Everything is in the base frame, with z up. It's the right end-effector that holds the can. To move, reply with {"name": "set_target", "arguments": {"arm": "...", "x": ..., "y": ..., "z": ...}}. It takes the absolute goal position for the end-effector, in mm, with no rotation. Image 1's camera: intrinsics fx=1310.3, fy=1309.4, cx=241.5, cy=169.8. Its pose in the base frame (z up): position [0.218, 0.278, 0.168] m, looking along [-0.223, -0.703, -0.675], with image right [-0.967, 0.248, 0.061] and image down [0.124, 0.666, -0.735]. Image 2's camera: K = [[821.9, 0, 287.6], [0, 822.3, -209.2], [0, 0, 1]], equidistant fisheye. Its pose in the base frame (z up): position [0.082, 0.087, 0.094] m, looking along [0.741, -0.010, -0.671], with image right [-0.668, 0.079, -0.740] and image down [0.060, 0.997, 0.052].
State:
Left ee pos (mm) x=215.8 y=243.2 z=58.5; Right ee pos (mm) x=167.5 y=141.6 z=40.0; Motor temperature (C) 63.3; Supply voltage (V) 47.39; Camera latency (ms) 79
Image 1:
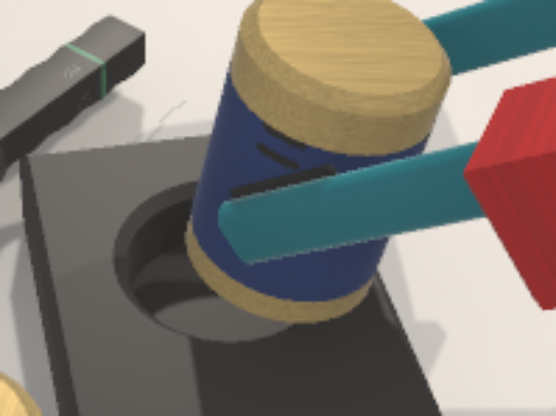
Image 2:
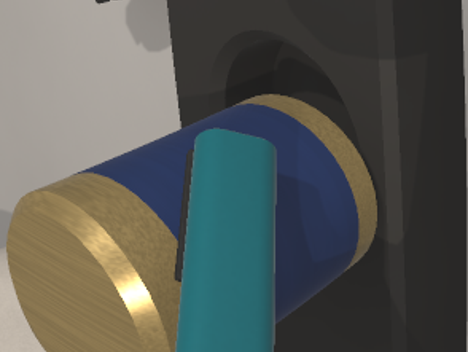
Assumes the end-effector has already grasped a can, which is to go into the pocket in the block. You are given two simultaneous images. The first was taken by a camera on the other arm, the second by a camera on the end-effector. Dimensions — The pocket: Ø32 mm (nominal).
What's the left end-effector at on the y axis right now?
243.2

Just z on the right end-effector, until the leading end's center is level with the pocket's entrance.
{"name": "set_target", "arguments": {"arm": "right", "x": 167.5, "y": 141.6, "z": 37.8}}
